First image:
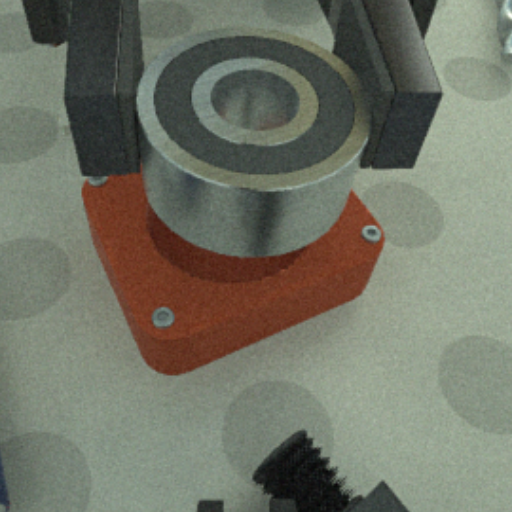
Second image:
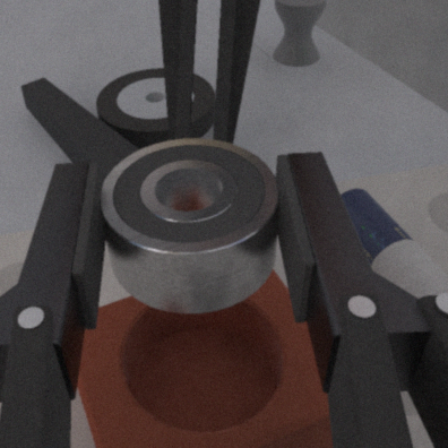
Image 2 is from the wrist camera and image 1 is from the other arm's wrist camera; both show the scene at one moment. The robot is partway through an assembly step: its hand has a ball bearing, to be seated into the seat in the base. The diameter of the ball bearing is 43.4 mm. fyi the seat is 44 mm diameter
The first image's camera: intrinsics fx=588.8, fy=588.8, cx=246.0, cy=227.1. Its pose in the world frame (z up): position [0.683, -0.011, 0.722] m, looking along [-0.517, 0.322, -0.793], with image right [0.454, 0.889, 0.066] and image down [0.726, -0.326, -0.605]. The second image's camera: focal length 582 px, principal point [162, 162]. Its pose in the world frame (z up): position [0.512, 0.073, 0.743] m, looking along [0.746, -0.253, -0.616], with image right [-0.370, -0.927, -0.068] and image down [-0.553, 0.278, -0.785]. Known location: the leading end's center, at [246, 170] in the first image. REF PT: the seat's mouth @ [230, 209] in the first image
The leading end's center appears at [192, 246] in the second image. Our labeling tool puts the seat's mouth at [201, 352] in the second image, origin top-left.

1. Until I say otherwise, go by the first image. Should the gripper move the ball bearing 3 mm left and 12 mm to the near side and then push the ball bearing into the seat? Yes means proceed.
No. That move goes the wrong way. Move the ball bearing 3 mm left and 12 mm to the far side. Then guide it straight in.
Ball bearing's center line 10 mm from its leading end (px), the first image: [250, 136]
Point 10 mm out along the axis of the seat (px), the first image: [232, 183]
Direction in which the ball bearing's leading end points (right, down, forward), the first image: [-0.08, 0.59, 0.81]
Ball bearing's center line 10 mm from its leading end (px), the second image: [190, 218]
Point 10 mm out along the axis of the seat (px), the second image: [200, 329]
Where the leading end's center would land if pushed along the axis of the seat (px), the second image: [195, 314]
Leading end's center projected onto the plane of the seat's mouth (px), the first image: [239, 248]
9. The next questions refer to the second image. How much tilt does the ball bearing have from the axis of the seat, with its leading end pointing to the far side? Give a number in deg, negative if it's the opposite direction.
-1
